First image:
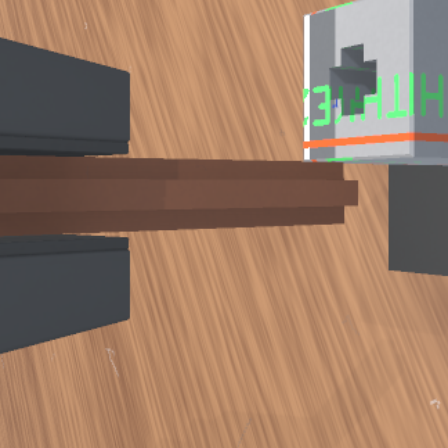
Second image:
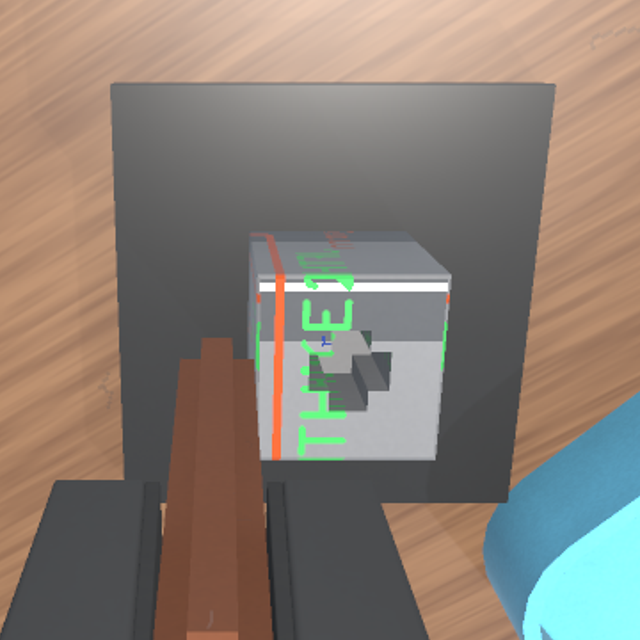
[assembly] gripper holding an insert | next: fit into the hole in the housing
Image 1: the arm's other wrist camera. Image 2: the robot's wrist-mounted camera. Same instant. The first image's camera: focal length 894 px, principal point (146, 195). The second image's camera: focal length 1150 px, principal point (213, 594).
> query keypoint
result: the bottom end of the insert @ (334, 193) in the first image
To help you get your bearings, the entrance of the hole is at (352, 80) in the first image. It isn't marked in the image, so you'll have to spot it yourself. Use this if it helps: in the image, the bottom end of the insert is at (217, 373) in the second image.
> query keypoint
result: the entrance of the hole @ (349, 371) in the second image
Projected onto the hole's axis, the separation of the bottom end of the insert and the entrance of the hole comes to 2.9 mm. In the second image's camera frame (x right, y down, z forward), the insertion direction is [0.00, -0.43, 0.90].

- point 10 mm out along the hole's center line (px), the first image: (296, 76)
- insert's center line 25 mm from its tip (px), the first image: (194, 194)
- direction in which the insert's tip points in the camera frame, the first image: [0.82, -0.01, 0.57]
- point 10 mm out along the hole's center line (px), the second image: (359, 393)
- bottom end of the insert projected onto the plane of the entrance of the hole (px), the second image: (217, 367)
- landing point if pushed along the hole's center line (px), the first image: (350, 193)
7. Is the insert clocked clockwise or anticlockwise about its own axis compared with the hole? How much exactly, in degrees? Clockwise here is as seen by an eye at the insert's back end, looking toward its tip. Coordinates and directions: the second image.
0.0°
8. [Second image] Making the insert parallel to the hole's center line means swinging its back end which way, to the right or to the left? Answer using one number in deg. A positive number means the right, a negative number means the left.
+0.3
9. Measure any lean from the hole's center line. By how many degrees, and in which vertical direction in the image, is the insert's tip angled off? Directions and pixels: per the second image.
5.4° up
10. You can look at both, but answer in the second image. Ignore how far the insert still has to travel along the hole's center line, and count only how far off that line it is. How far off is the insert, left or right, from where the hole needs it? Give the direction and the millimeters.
16 mm left
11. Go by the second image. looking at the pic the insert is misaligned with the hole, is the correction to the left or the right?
to the right
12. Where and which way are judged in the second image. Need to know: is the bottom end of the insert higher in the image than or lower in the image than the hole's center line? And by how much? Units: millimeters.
higher, 1 mm
